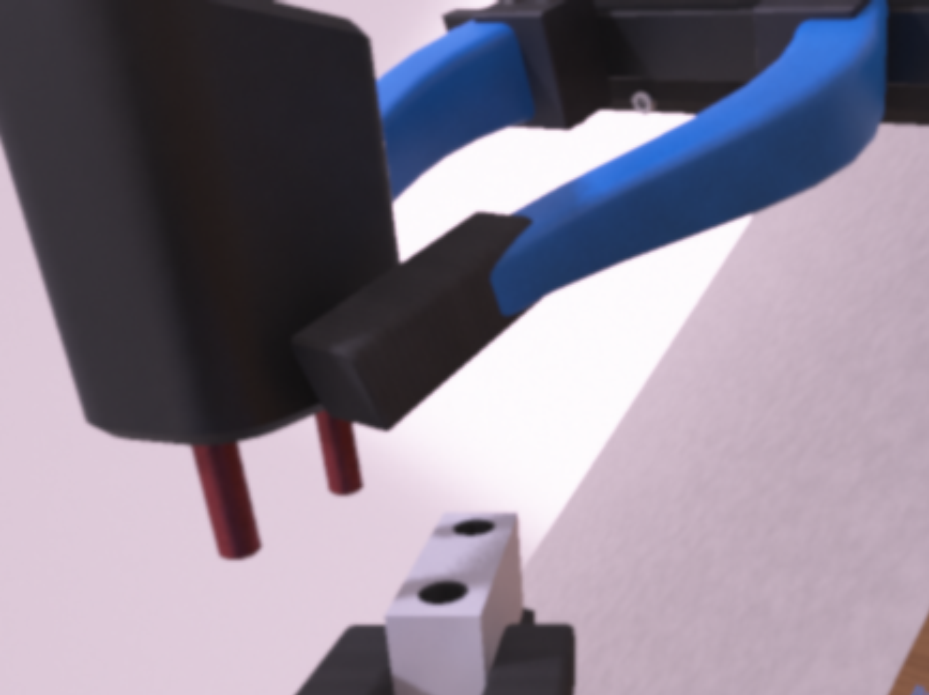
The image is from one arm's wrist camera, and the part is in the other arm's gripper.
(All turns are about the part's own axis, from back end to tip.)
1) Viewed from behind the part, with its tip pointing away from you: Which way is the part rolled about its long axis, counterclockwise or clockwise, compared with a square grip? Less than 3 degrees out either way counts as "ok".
counterclockwise
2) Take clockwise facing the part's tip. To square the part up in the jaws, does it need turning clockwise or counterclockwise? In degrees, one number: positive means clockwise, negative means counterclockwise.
-15
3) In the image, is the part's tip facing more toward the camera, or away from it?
away
